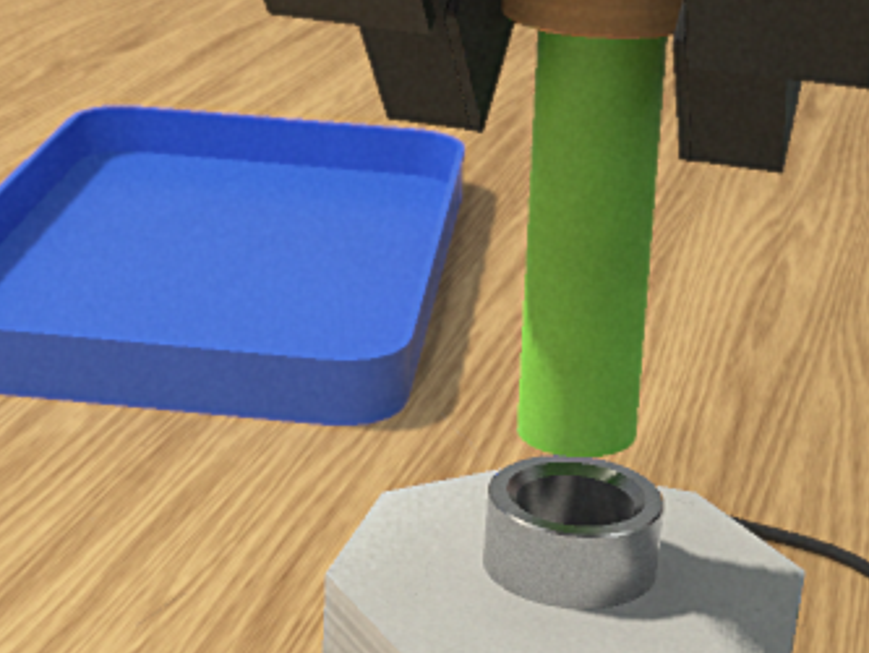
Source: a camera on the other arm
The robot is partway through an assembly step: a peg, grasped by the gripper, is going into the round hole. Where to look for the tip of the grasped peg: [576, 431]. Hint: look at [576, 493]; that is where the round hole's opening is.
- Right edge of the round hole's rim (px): [635, 499]
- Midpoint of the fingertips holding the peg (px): [597, 83]
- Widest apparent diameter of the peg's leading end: 119 px
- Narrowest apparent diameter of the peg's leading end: 49 px
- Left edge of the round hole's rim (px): [517, 486]
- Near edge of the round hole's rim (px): [573, 520]
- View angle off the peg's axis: 65.3°
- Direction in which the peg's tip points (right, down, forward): [-0.02, 0.92, 0.40]
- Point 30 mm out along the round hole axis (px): [593, 318]
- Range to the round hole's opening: 29.4 cm
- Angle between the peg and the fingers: 42.3°
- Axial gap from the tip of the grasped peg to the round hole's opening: 10.2 mm
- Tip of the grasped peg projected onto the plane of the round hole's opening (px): [570, 489]
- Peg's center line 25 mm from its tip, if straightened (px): [591, 283]
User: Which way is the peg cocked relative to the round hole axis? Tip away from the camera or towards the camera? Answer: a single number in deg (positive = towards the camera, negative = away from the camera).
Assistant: 0.3
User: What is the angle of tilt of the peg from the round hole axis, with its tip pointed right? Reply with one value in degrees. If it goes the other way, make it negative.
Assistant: 1.8
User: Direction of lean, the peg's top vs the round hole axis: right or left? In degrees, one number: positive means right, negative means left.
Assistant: -1.8
